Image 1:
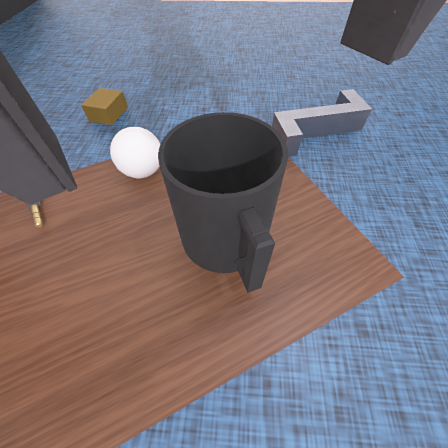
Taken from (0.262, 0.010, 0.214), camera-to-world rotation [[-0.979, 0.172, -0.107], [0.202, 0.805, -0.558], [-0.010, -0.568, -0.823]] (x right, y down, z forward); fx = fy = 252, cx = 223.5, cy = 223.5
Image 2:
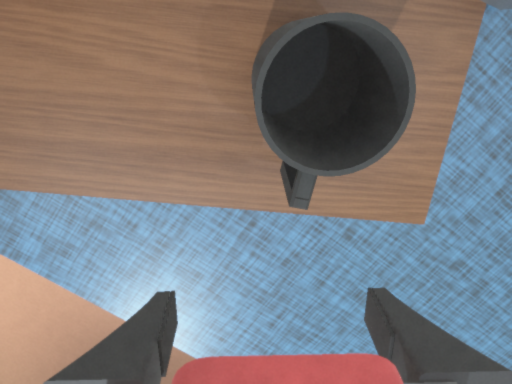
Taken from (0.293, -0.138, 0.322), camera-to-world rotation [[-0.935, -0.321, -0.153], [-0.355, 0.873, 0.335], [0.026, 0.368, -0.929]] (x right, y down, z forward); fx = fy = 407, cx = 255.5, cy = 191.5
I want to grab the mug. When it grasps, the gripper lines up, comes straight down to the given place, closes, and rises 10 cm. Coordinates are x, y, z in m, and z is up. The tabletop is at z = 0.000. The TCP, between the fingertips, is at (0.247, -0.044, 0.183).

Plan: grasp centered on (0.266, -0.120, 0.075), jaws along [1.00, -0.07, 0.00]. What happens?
It's held firmly, and lifts cleanly.
